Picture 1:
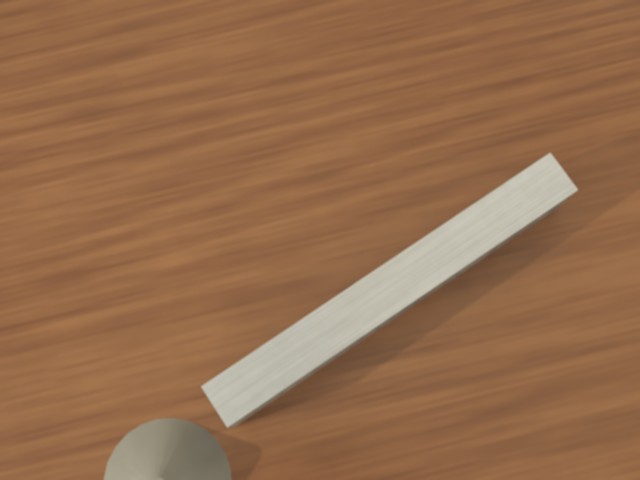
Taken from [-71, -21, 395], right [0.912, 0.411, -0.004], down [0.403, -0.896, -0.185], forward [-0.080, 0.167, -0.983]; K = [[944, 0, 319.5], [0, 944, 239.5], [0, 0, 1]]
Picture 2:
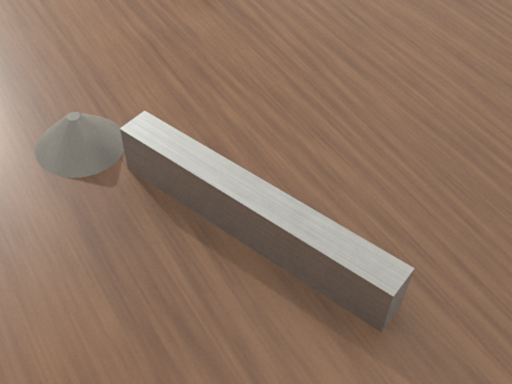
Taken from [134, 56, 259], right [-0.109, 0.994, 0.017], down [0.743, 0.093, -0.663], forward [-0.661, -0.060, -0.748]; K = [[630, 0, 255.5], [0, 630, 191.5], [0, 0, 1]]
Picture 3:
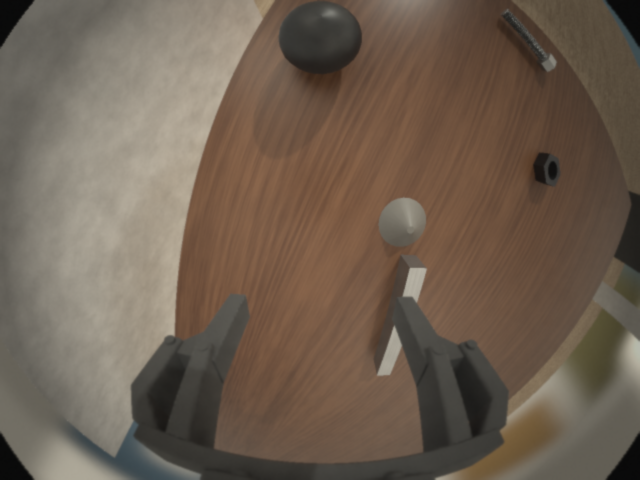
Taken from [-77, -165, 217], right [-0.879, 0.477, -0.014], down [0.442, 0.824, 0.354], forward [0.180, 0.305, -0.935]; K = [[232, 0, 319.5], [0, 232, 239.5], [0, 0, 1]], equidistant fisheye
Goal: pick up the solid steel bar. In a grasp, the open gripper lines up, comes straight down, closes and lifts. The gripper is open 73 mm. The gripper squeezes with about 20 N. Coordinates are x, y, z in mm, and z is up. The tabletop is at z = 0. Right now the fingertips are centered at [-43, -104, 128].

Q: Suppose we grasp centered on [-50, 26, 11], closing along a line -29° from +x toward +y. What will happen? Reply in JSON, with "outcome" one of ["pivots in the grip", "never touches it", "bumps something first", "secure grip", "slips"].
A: {"outcome": "secure grip"}
